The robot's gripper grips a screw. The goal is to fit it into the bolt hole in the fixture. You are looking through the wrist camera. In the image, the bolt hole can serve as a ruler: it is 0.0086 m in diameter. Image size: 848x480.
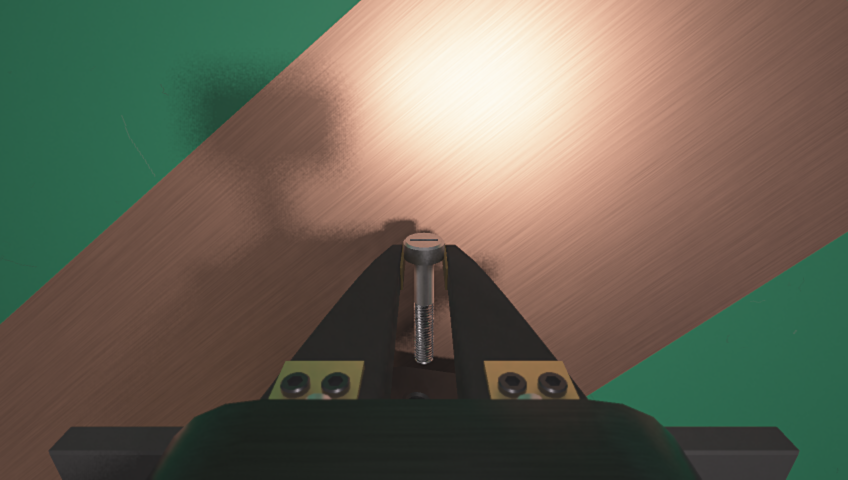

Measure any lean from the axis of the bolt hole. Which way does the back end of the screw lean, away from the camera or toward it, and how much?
Toward the camera, 7.6 degrees.
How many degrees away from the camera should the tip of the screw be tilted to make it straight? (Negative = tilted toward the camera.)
-7.6°
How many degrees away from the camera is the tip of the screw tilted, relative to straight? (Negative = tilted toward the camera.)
7.6°
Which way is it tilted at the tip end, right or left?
right
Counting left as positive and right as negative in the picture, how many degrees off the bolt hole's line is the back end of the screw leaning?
9.7°
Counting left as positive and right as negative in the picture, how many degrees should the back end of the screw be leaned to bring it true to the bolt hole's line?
-9.7°
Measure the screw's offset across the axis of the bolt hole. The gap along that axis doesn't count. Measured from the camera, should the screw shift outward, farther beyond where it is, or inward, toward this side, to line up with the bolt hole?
Inward
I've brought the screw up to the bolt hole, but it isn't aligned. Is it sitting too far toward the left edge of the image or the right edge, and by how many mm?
The left edge, 1.7 mm
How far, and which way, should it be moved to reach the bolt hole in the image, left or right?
1.7 mm right
